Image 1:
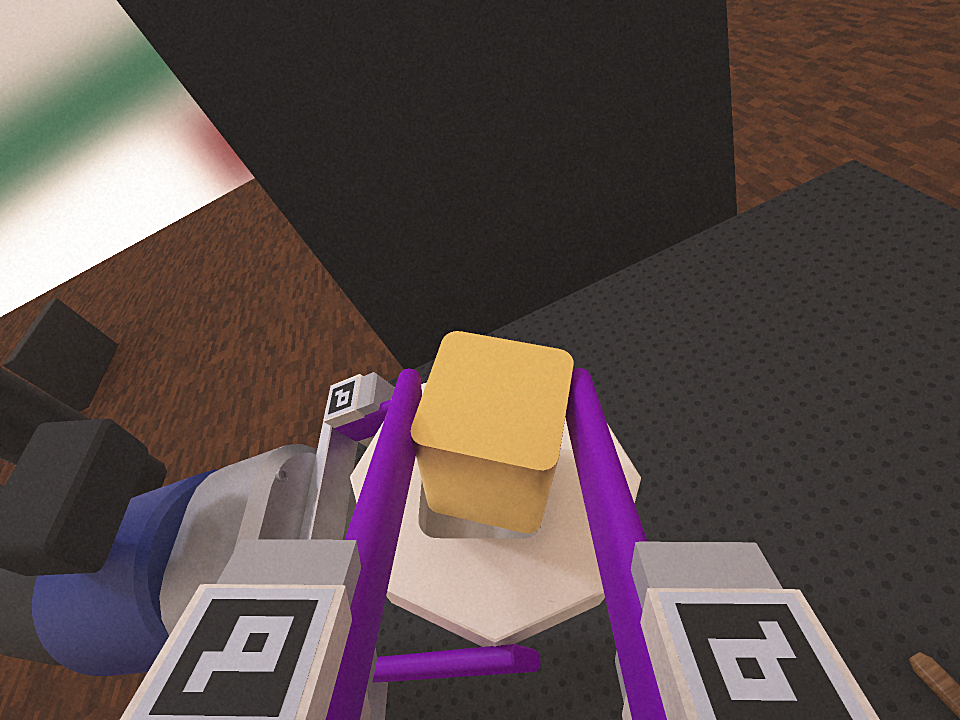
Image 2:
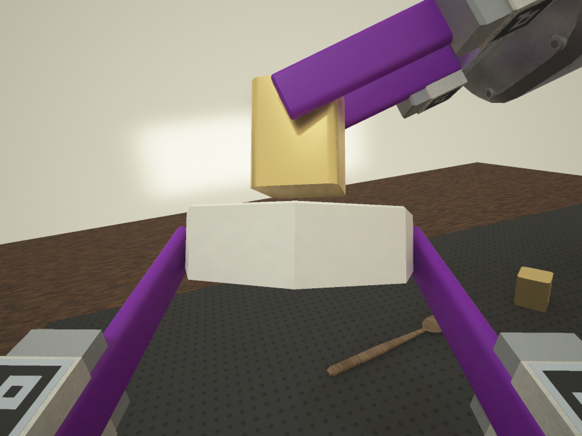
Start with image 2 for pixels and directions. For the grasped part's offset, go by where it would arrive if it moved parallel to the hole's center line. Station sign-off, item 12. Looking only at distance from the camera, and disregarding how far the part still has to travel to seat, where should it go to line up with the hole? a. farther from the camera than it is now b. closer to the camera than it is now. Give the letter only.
b
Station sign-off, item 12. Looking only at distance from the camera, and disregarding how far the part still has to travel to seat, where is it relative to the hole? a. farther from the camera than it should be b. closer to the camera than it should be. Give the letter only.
a
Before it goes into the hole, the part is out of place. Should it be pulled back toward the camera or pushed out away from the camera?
Pulled back
